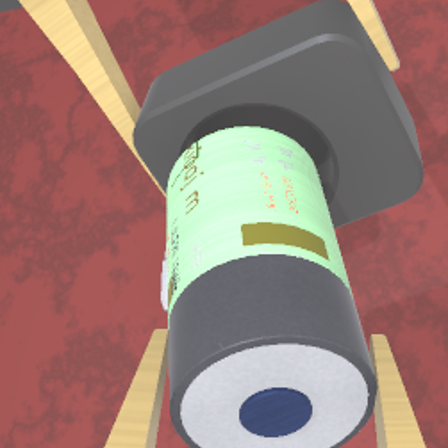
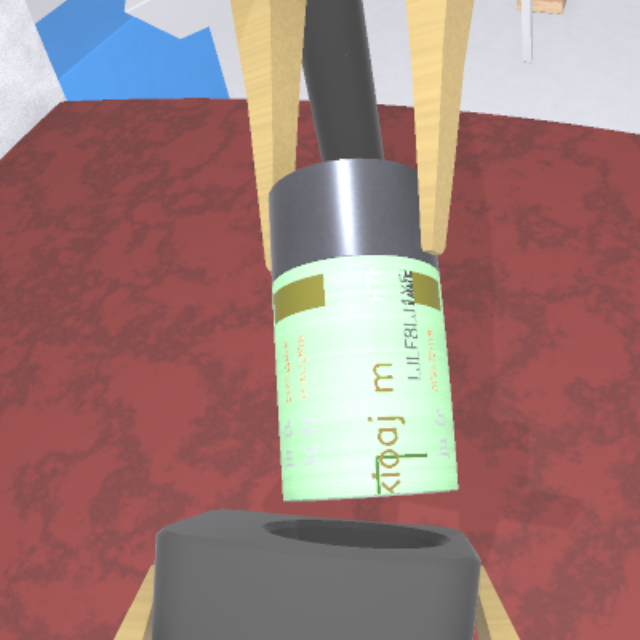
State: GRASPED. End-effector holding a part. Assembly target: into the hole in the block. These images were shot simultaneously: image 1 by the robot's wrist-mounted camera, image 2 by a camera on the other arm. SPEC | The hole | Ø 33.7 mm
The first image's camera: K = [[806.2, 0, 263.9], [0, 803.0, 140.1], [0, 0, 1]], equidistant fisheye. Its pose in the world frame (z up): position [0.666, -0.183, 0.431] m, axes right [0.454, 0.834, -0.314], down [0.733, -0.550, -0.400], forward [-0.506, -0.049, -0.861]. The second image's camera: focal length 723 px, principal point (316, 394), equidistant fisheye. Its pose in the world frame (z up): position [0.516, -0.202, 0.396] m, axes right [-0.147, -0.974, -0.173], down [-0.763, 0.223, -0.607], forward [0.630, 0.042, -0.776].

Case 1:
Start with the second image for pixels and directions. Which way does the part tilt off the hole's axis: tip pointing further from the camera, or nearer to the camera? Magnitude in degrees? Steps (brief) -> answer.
If it were straight, the part would be seen about 85° from end-on
It's seen about 90° from end-on
Its tail end leans 90 - 85 = 5° further from the camera, so its tip points nearer to the camera
Final answer: nearer, 5°

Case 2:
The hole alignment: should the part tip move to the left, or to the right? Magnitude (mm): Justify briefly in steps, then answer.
Tip at (371, 497), hole at (356, 532)
Gap along the axis ≈ 7.1 mm
Pushed straight in, it lands at (368, 534)
Its miss has a component of 11.9 px to the right
Scale that way ≈ 5.27 px/mm
Offset = 11.9 / 5.27 = 2.3 mm
Final answer: left, 2.3 mm

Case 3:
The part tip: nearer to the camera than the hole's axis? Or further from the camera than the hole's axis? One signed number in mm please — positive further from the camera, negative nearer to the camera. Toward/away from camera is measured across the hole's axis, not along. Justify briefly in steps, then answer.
The second image: tip at (371, 497), hole at (356, 532)
The first image: tip at (243, 191), hole at (257, 174)
Let g be the gap along the axis, d the offset away from the second image's camera, and s the offset to the right in the second image
s ≈ 2.2 mm
In the second image it looks 6.9 mm out along the axis: 0.99 g + 0.13 d = 6.9
In the first image it looks 4.1 mm out along the axis: 0.55 g + 0.67 d + 0.49 s = 4.1
Solving: g = 7.1 mm, d = -1.4 mm
Final answer: -1.4

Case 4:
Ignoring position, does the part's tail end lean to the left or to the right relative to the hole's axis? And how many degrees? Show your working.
Tip at (371, 497)
50 mm back along its center line: (353, 243)
If it were straight, that would be at (387, 236)
The difference has a component of 34.8 px to the left
At about 5.08 px/mm, that's 34.8 / 5.08 = 6.9 mm
Its tail end leans asin(6.9 / 50) = 8° that way, so its tip points to the right
Final answer: left, 8°

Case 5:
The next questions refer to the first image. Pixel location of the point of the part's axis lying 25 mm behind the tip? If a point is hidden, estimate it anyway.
(254, 265)

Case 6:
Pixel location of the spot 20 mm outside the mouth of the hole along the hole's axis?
(251, 228)

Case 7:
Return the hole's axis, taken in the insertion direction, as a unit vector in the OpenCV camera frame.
[0.06, -0.51, 0.86]

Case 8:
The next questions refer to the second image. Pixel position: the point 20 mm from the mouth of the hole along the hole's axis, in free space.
(364, 428)

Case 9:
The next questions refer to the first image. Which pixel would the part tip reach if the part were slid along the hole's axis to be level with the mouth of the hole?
(245, 173)
